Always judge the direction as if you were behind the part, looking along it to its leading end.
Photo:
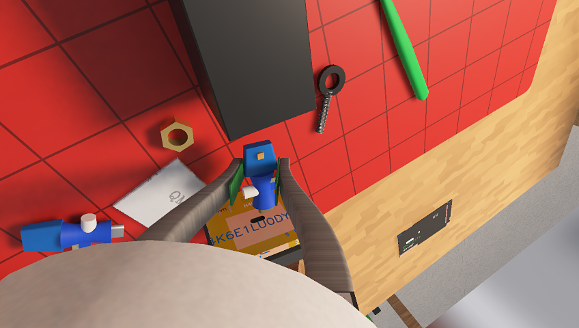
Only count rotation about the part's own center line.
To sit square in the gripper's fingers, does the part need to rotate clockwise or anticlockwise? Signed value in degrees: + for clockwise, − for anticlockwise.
21.7
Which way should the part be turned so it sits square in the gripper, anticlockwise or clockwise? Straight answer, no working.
clockwise
